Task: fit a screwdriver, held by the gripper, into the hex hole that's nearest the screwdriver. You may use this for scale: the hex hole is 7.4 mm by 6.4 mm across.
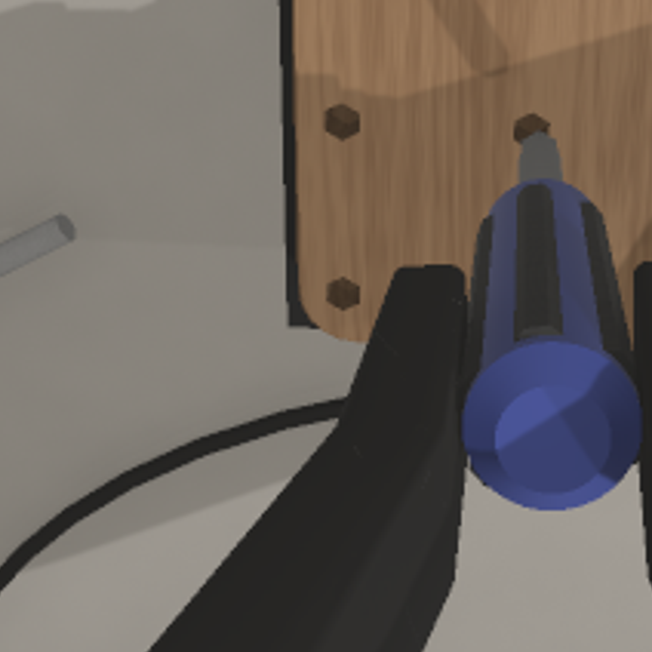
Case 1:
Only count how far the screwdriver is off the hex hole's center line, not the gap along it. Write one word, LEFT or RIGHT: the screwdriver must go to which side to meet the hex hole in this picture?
LEFT
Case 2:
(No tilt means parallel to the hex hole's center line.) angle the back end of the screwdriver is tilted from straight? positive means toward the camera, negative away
+11°
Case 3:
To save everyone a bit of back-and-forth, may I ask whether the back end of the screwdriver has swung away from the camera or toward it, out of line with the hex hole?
Toward
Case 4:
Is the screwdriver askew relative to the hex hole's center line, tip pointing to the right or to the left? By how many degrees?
left, 1 deg
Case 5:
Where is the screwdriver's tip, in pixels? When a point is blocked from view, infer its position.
(539, 149)
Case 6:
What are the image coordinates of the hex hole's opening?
(531, 131)
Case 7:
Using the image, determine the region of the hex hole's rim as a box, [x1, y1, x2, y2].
[513, 113, 549, 149]
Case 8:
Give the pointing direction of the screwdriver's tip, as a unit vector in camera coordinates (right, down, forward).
[-0.03, -0.24, 0.97]
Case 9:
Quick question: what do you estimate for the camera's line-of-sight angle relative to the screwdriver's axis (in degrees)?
11 deg
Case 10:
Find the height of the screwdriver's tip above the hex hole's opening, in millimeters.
8.8 mm
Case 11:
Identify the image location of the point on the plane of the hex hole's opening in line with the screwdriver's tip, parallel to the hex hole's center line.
(539, 131)
